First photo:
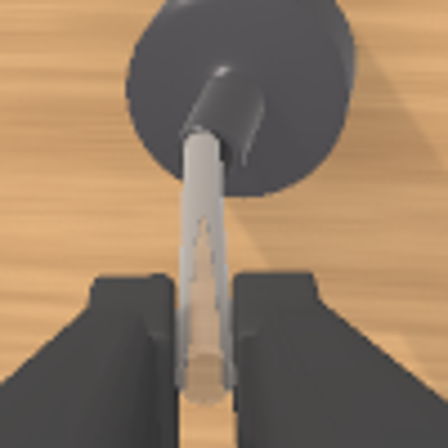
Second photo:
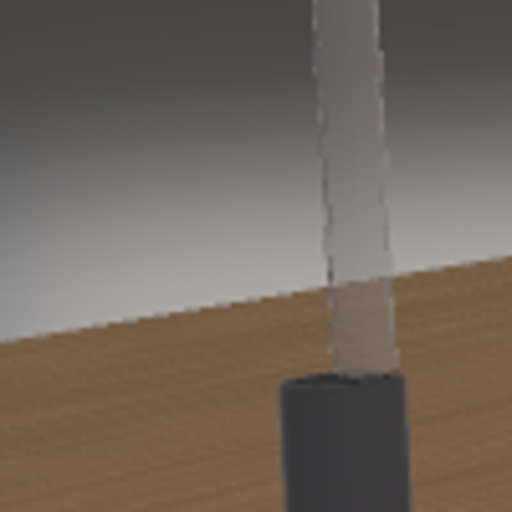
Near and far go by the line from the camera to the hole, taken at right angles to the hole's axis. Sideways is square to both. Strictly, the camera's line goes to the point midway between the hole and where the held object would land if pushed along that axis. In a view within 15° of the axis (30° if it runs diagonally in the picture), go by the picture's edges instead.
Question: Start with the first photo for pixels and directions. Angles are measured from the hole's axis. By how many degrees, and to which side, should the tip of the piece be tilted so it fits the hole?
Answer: 5° to the right
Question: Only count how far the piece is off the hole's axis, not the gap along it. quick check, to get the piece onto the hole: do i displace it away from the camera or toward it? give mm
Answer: away from the camera, 1.7 mm
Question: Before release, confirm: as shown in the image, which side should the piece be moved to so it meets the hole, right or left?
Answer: Right
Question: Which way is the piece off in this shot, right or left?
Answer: It's off to the left.
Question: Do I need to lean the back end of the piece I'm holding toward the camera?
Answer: No.
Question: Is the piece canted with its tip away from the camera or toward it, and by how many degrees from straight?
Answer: Tip away from the camera, 11°
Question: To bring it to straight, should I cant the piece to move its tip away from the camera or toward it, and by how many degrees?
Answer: Tip toward the camera, 11°
